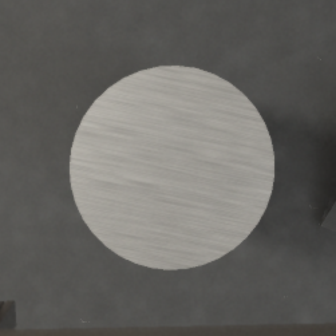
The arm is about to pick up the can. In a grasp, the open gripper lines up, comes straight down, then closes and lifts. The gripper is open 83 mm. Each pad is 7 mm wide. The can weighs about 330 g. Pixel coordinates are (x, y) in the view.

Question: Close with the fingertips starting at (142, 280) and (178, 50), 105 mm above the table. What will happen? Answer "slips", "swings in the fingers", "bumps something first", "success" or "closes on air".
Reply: success
